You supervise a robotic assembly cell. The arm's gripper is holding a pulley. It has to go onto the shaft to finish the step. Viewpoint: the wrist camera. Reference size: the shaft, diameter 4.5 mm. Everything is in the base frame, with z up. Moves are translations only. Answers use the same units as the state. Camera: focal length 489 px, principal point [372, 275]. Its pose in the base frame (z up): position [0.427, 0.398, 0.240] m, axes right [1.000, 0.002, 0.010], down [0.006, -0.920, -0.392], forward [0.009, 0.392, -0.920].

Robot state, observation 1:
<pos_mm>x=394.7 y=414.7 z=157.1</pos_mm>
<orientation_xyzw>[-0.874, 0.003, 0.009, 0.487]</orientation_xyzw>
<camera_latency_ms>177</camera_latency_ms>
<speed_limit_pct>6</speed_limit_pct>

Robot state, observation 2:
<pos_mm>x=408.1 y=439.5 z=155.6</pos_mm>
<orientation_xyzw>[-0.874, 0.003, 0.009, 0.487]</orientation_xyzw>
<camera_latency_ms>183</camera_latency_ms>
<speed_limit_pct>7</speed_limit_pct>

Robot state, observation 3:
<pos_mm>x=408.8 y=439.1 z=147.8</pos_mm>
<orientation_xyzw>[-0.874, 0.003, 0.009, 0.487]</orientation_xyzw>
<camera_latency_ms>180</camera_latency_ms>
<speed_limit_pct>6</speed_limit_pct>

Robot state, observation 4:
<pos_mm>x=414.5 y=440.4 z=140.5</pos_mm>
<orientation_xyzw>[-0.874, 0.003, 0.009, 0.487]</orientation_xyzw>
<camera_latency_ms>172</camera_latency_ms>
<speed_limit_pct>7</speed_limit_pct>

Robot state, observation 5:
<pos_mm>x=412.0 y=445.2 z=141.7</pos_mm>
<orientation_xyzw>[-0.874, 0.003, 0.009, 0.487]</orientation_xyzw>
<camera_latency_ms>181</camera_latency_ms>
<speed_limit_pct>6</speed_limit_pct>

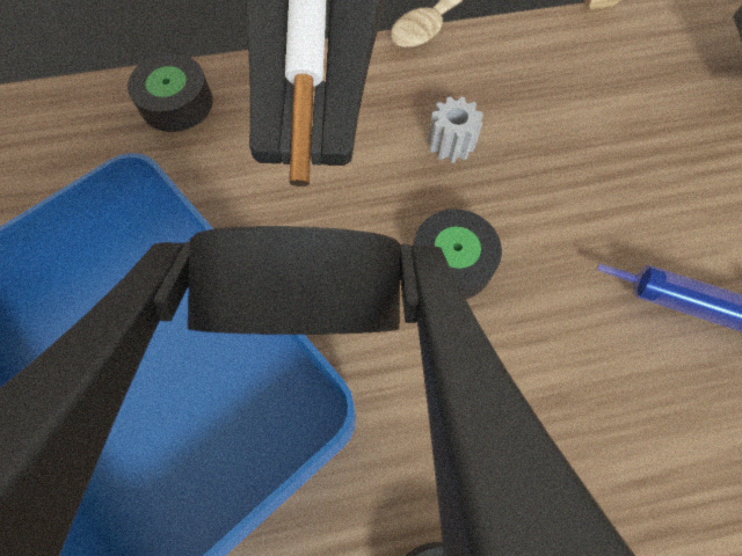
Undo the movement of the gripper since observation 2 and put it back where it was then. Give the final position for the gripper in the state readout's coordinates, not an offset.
x=408.1 y=439.5 z=155.6

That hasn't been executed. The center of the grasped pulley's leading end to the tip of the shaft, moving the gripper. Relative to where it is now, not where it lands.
x=-0.3 y=13.2 z=2.4
